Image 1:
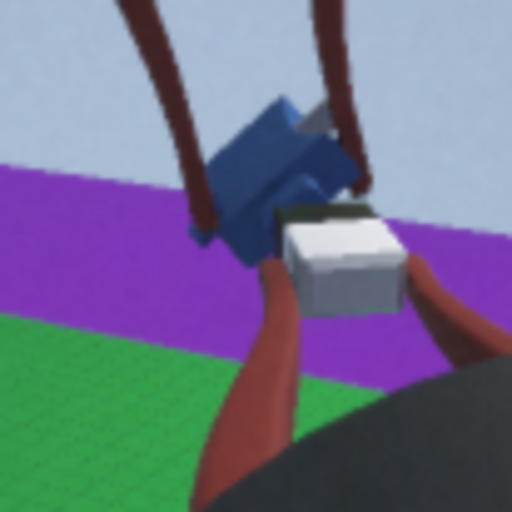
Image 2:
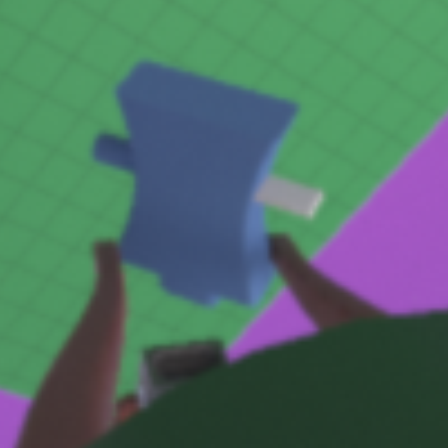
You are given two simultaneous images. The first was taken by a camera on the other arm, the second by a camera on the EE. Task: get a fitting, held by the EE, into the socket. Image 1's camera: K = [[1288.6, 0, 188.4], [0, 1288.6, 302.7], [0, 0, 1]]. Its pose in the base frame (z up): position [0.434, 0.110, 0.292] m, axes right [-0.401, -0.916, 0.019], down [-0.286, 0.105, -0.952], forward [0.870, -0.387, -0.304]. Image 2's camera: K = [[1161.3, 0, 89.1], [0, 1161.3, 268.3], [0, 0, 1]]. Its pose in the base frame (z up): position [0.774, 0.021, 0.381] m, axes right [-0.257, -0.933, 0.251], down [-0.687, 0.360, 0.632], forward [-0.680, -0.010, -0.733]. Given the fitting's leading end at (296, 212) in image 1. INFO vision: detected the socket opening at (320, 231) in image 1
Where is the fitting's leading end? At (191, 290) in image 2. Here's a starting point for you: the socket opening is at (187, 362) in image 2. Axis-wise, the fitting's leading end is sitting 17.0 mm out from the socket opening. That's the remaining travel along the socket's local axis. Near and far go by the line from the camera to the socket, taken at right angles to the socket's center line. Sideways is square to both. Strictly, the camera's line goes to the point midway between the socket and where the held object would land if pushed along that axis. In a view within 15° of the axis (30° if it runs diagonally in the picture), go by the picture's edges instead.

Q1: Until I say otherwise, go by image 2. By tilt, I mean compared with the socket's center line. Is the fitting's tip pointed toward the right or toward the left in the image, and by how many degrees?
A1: Toward the right, 3.2°
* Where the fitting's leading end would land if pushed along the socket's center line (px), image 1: (317, 247)
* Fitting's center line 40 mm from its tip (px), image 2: (205, 102)
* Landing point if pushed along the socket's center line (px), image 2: (181, 352)
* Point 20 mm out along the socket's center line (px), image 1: (296, 192)
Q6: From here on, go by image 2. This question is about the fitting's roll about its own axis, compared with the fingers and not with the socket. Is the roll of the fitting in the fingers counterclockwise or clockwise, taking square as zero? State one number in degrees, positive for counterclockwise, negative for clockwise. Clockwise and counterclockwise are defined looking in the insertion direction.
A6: -30.9
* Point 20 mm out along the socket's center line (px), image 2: (199, 288)
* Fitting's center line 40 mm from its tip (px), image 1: (250, 157)
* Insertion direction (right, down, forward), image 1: [0.12, 0.40, -0.91]
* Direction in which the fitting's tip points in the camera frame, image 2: [0.01, 0.73, 0.69]
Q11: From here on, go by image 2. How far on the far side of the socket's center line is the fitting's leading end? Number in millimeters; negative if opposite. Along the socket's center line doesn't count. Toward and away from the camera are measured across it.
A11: 2.3
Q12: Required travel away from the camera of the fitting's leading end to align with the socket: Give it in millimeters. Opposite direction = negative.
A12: -2.3
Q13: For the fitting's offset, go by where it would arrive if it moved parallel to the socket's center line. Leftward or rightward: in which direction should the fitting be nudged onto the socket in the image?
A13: Rightward
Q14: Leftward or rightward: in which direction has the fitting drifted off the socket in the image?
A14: Leftward
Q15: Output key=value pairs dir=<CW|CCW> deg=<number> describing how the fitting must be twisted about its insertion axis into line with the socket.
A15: dir=CCW deg=39.1
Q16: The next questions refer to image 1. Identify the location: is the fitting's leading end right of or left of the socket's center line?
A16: Left
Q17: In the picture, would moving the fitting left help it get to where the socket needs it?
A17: No
